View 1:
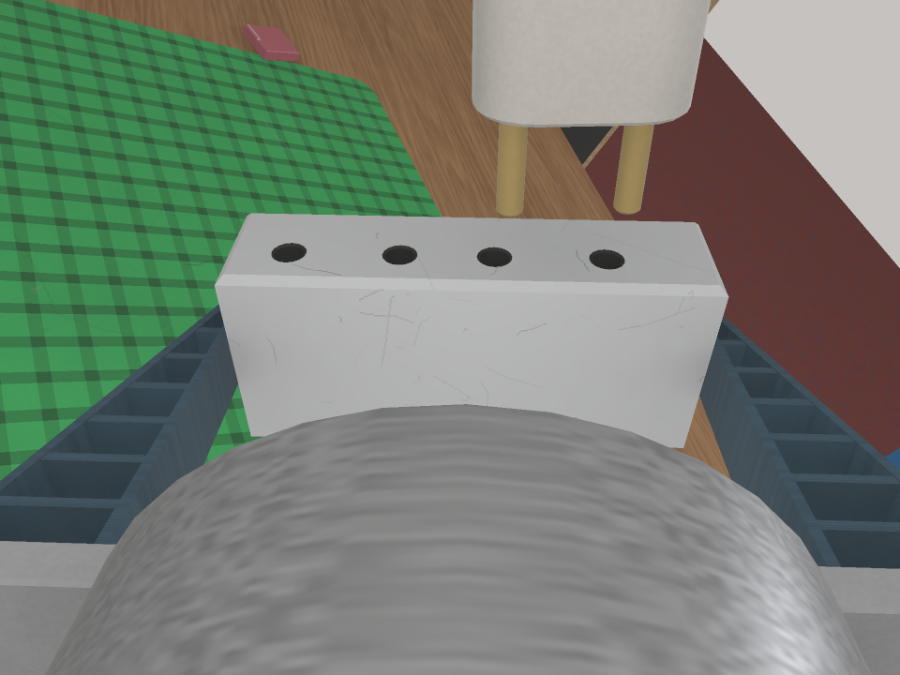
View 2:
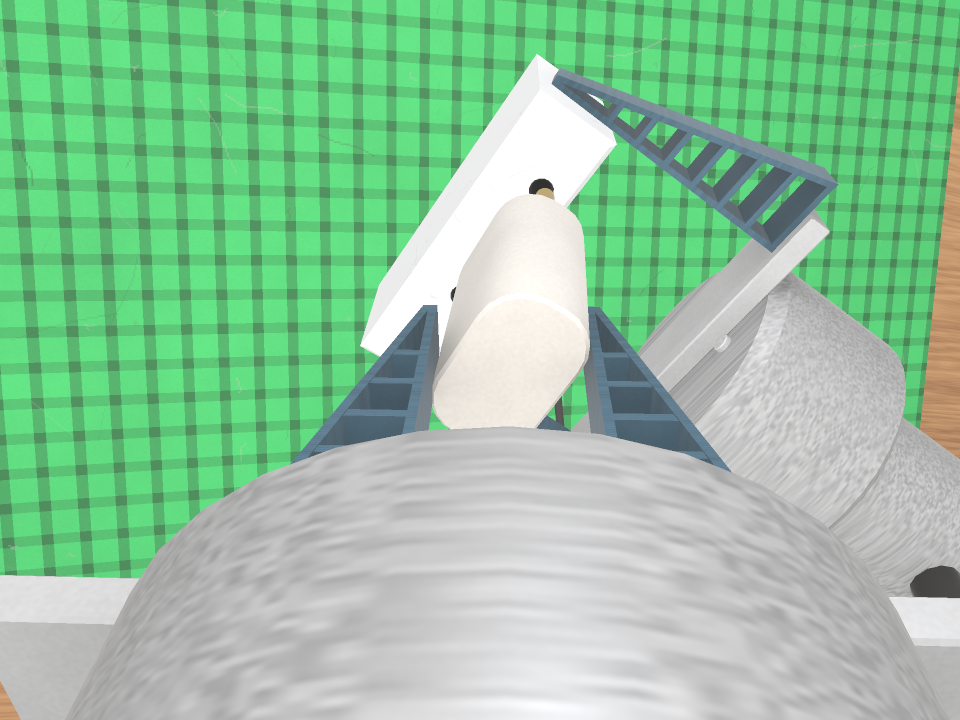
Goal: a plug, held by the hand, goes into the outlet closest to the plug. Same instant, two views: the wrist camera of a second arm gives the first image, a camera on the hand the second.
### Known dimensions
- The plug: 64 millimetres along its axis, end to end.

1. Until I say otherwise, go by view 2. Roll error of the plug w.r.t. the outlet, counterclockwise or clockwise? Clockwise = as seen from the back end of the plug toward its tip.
counterclockwise
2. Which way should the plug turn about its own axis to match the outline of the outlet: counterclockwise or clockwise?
clockwise
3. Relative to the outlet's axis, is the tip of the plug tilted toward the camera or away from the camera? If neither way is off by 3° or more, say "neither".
neither
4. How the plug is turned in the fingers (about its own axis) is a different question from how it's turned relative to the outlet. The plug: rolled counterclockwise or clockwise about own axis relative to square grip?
clockwise
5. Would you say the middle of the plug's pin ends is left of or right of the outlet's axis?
right
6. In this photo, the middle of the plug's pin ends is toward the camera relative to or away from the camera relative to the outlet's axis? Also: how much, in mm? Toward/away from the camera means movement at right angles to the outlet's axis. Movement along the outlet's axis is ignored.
toward, 2 mm
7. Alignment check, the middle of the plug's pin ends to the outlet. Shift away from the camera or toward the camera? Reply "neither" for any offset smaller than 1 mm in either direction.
away
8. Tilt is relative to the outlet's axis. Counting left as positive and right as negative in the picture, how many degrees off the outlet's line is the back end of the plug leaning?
3°
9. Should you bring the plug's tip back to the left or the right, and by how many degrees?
The left, 3°
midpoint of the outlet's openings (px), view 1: [550, 258]
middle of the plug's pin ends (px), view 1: [568, 211]
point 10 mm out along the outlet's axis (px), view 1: [556, 206]
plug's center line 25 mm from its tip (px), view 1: [583, 52]
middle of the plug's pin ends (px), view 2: [523, 229]
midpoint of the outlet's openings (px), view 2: [518, 220]
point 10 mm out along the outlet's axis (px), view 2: [518, 237]
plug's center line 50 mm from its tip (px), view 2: [511, 335]
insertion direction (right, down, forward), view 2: [0.04, -0.54, 0.84]
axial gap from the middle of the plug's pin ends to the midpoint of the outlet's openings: 9 mm
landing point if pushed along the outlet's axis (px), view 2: [522, 214]
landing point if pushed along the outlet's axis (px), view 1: [562, 258]
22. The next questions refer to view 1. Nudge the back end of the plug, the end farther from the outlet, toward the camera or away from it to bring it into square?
Toward the camera
